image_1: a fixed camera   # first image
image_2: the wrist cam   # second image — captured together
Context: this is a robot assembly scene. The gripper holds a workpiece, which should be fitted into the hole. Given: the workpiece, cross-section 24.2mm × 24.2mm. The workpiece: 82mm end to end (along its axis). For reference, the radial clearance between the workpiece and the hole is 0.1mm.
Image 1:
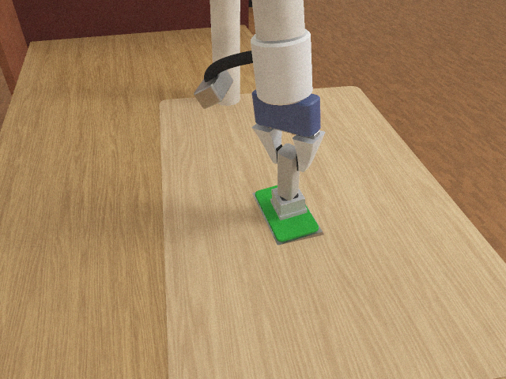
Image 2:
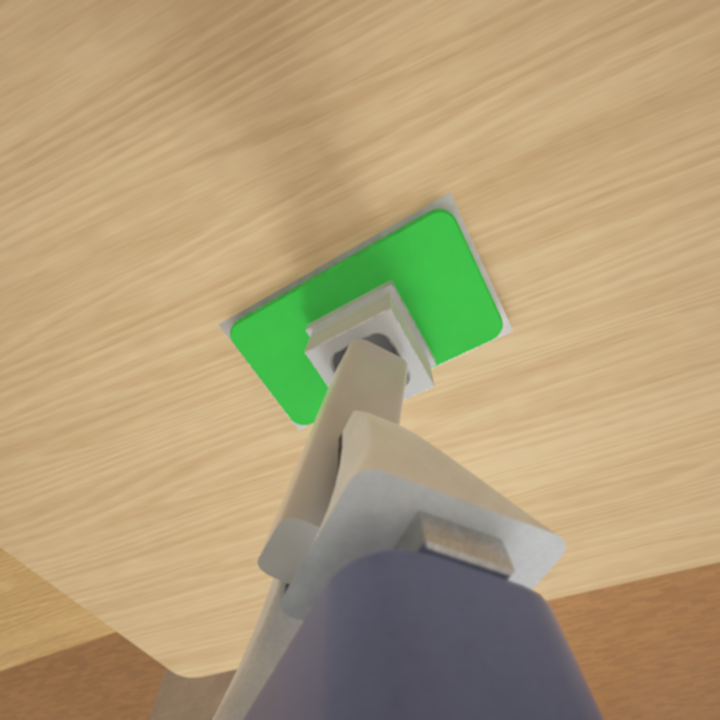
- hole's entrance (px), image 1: [288, 193]
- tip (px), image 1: [287, 192]
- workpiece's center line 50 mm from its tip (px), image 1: [288, 168]
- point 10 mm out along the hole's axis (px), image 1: [287, 188]
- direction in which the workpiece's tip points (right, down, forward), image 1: [0.04, 0.65, 0.76]
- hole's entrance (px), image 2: [370, 369]
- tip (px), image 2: [370, 372]
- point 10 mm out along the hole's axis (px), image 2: [369, 382]
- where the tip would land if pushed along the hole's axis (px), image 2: [370, 369]
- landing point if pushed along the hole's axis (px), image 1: [288, 193]

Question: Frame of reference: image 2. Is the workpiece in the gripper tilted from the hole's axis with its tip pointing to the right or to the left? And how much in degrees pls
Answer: right, 7°

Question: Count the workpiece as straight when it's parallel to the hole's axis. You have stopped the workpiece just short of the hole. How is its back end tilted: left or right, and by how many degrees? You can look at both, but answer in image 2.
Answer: Left, 7°

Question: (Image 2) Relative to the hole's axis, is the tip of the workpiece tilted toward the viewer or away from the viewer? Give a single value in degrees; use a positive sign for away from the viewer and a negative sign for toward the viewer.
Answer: -4

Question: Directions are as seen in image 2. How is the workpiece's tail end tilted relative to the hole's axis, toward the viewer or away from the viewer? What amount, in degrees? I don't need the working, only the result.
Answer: away, 4°

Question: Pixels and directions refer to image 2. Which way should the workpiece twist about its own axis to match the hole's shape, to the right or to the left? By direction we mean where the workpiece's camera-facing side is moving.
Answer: right

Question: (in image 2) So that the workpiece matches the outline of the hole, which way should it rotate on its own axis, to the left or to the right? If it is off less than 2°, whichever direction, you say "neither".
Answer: right
